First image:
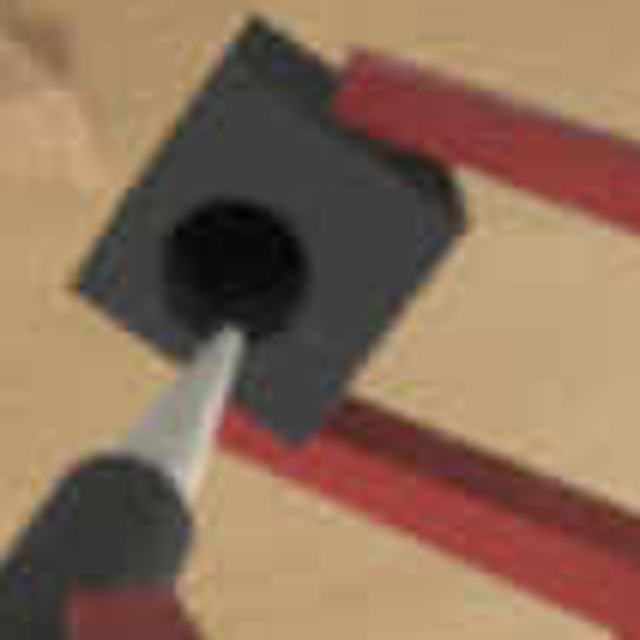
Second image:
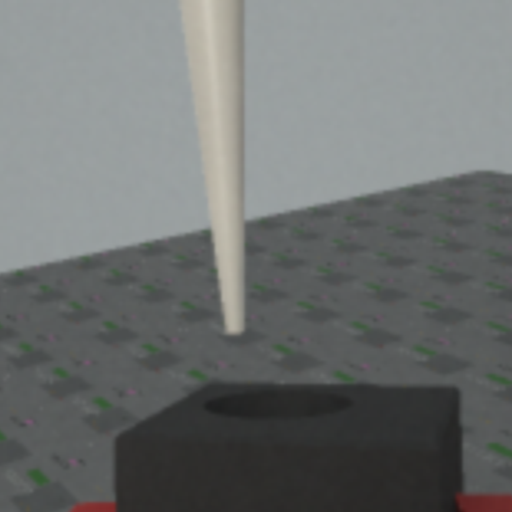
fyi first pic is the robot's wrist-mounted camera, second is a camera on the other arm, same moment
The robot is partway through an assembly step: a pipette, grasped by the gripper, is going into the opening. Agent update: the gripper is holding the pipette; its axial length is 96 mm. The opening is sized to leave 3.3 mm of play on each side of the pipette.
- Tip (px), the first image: (230,337)
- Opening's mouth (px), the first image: (233,273)
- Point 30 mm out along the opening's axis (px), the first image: (210,358)
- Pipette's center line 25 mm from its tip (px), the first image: (181,420)
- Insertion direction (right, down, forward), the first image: [0.21, -0.11, 0.97]
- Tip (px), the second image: (235,332)
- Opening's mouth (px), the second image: (277,403)
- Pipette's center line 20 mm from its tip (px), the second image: (221,134)
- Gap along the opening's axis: 7.5 mm
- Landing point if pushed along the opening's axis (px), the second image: (237,408)
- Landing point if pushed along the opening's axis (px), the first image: (235,317)
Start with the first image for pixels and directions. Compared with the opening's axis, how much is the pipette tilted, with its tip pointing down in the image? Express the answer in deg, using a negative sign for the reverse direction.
-1
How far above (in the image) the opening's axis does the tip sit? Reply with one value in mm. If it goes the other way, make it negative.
-4.4
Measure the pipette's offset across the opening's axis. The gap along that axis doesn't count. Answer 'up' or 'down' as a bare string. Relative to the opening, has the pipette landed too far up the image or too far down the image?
down
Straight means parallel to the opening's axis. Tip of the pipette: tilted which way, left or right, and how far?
6° to the right
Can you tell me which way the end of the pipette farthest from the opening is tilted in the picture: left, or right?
Left
